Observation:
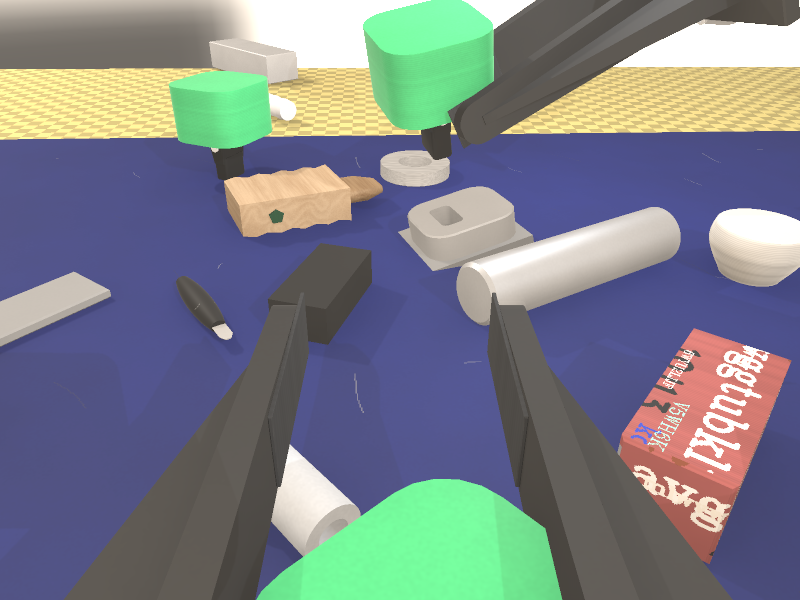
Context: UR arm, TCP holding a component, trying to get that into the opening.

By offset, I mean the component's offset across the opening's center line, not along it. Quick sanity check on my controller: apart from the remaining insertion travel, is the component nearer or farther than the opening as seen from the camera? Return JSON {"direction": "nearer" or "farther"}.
{"direction": "farther"}

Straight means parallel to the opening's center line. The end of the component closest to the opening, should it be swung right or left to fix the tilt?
It should be swung right.

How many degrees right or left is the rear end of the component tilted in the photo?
3° right.

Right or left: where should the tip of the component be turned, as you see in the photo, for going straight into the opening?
right

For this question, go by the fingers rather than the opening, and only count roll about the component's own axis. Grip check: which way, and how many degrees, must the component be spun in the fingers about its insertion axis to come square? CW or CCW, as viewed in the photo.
CCW 5°

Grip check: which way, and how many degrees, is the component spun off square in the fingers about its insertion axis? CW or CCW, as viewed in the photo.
CW 5°

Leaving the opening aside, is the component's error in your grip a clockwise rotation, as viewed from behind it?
Yes

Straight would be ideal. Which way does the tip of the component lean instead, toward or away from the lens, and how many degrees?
Away from the lens, 9°
